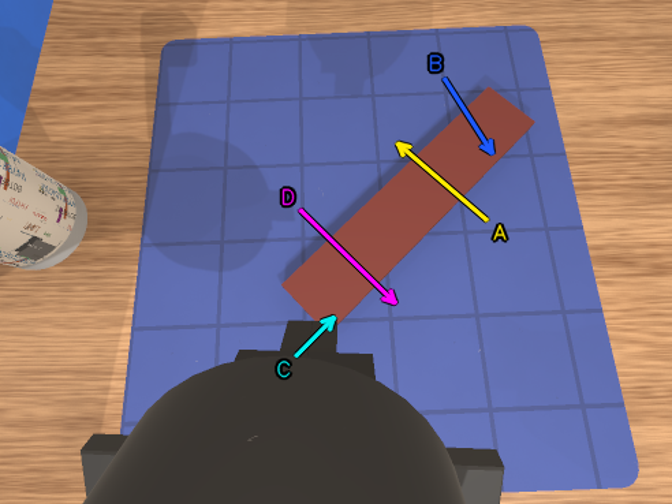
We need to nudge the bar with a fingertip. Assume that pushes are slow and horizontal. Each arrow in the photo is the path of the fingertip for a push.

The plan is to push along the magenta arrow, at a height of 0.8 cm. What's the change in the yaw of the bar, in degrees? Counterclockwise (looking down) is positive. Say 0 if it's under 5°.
31
